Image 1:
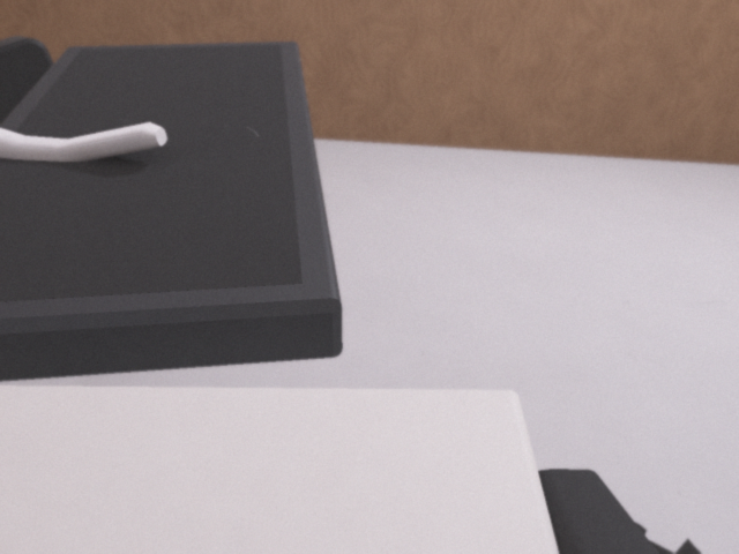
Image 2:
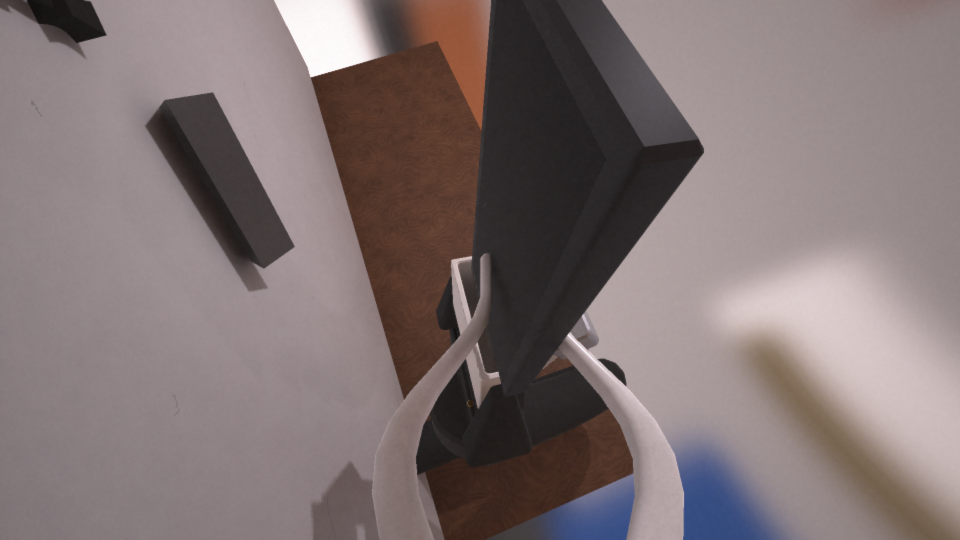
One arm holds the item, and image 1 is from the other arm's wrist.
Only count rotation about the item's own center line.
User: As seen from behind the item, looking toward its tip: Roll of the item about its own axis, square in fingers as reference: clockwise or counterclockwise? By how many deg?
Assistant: 13° counterclockwise
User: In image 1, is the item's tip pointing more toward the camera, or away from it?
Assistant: Toward
